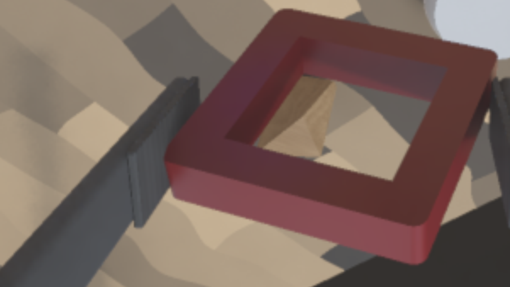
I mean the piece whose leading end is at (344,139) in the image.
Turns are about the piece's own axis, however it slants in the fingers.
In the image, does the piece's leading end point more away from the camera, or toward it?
away

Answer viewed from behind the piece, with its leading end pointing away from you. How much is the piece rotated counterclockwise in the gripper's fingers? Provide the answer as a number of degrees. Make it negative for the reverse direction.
-19

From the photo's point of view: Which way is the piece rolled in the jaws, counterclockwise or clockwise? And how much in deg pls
19 deg clockwise
